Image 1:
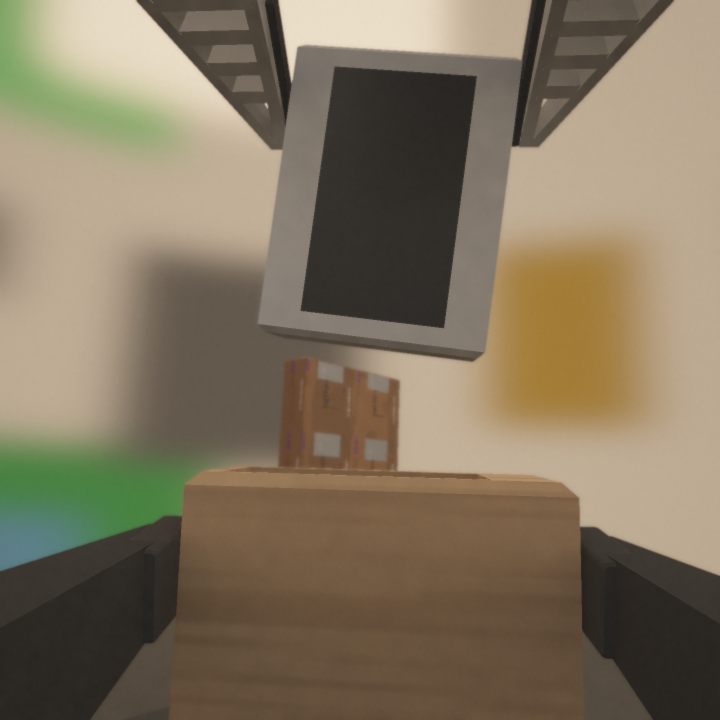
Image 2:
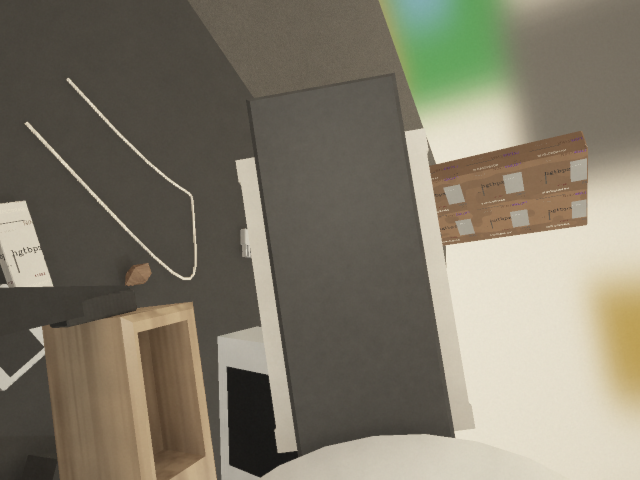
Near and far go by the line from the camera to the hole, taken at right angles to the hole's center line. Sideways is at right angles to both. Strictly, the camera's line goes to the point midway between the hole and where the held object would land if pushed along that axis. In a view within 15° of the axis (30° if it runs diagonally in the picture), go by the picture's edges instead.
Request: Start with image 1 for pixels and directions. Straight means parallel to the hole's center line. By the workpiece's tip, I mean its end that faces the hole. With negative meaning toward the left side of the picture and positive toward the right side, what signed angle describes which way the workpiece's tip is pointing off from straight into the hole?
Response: -6°

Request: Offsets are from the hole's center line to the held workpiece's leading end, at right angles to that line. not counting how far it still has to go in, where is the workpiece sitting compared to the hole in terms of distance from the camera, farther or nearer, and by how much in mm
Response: farther, 3.3 mm

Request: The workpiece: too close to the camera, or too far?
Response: Too far

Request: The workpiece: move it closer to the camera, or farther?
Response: Closer

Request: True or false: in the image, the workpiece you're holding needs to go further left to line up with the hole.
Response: True

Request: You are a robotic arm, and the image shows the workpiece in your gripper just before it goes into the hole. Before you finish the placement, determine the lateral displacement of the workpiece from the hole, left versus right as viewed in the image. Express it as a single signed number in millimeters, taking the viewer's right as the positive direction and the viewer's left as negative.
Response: +2.2 mm

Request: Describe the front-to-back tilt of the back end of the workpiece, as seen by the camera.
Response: Leaning toward the camera

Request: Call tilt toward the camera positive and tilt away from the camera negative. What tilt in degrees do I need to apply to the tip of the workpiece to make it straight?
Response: +5°

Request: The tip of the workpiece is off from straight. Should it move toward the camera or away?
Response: toward
